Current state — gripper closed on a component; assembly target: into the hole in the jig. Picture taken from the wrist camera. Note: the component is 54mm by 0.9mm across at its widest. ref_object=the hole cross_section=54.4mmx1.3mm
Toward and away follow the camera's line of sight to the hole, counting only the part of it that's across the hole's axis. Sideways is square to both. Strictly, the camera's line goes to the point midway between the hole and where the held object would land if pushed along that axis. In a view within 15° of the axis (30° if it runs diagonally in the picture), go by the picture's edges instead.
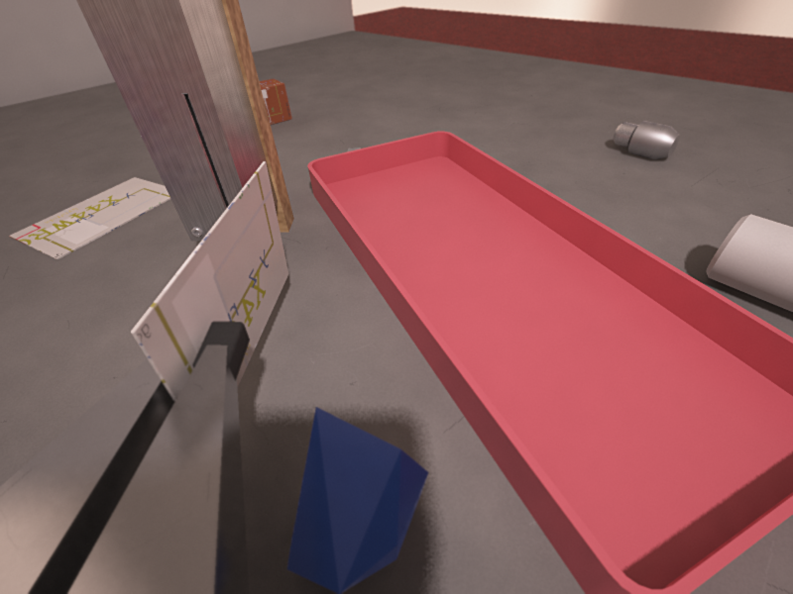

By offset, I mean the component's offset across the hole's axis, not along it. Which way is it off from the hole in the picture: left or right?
Right

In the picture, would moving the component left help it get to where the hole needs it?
Yes

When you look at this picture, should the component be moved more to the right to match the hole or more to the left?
left

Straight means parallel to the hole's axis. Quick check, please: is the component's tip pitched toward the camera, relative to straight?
Yes

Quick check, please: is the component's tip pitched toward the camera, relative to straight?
Yes

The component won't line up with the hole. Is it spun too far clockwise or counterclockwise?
It's spun 4° too far clockwise.

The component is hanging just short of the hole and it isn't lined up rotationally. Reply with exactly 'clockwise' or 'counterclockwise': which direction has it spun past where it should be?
clockwise

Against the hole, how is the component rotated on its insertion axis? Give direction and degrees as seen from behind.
Clockwise 4°

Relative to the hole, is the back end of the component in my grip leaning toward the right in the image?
No

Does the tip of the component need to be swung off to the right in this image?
No.

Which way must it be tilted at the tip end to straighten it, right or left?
left
